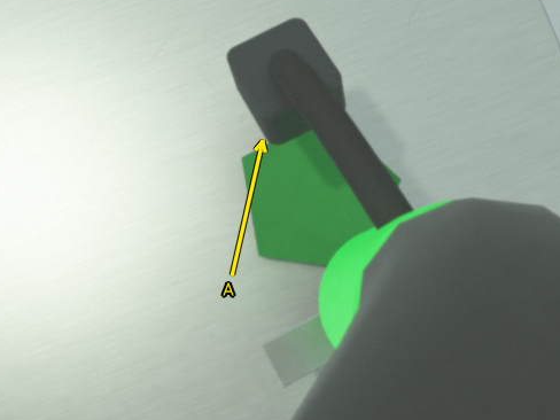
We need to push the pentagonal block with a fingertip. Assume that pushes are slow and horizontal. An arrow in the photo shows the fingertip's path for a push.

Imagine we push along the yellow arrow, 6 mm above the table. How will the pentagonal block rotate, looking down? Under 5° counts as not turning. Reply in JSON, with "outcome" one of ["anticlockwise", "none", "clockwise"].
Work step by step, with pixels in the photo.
The push goes from (232, 274) to (262, 141).
In the photo, it goes mostly up.
The center of mass is at (316, 195).
The push's line passes left of the center of mass.
Pushing up, left of the center of mass, turns it clockwise.
Answer: {"outcome": "clockwise"}
